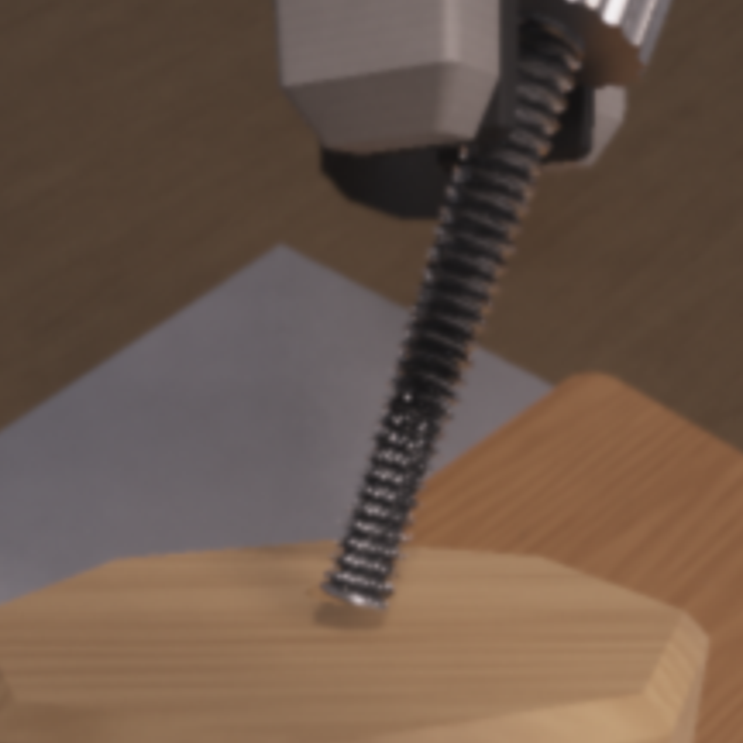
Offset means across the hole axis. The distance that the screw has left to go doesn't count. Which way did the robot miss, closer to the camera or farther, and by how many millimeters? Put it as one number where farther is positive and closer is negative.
-8 mm
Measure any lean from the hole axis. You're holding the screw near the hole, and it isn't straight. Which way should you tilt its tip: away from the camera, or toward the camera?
away
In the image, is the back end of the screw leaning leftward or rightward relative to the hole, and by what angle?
Rightward, 20°
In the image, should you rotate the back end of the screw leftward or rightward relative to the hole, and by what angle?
Leftward, 20°
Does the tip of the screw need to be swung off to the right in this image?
Yes.
